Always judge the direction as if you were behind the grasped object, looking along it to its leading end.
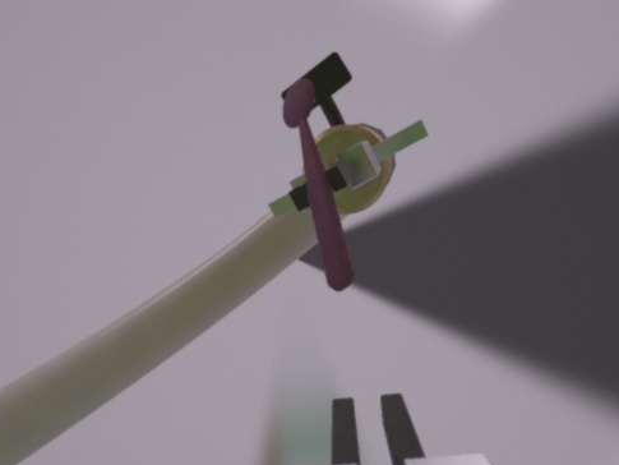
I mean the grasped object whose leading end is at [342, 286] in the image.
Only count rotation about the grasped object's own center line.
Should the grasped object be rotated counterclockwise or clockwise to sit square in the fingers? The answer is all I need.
Counterclockwise
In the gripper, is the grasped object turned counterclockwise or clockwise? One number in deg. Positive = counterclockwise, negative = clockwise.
-16
